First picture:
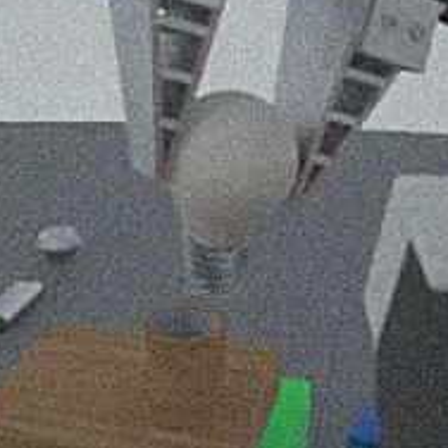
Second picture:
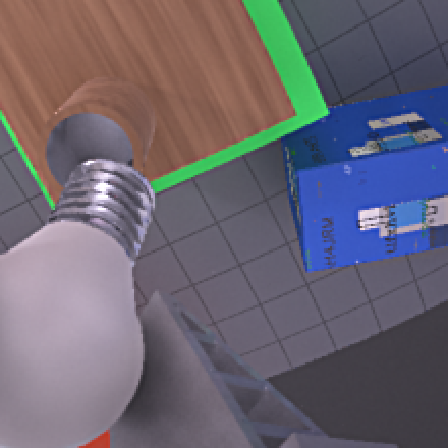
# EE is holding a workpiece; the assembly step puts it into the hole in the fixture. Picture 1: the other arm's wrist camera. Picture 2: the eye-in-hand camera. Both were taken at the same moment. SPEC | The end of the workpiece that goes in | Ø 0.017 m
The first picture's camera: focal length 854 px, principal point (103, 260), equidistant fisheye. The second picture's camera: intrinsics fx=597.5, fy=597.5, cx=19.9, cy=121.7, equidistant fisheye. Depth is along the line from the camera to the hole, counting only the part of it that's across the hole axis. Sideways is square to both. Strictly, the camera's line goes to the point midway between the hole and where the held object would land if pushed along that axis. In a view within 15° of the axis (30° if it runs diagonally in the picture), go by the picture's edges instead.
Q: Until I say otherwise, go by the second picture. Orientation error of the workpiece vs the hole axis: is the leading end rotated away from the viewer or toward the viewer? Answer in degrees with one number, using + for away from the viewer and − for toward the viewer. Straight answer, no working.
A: -20.5

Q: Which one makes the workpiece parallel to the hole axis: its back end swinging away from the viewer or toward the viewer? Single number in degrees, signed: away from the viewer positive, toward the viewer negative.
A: -20.5

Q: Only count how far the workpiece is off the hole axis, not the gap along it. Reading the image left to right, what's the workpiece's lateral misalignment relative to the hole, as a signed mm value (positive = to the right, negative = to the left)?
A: +7 mm

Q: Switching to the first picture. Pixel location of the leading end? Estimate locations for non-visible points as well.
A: (209, 279)

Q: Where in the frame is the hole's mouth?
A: (183, 322)

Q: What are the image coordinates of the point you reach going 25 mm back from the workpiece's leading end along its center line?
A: (223, 198)

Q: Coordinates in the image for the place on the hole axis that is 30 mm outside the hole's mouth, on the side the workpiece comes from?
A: (180, 209)

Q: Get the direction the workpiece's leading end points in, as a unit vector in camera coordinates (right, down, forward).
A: [-0.05, 0.76, 0.65]

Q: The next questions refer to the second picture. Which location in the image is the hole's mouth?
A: (89, 156)

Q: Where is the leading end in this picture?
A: (113, 191)

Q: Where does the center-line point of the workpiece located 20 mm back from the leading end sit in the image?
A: (76, 272)

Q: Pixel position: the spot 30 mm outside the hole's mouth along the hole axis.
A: (49, 220)

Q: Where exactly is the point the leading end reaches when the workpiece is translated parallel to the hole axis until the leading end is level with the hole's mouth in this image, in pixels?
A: (122, 171)

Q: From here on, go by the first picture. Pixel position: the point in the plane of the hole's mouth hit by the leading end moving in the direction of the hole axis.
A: (210, 317)
